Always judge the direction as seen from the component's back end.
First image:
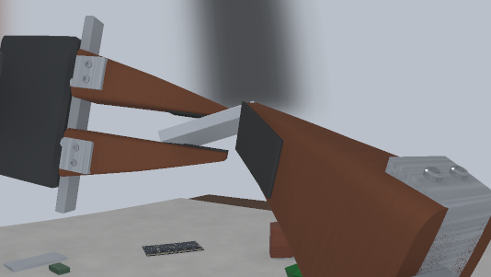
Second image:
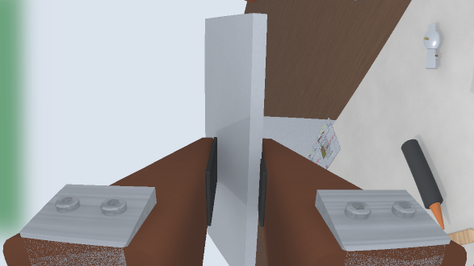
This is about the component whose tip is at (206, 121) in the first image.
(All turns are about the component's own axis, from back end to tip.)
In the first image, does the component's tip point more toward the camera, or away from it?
toward

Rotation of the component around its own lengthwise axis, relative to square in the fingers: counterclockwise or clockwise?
clockwise
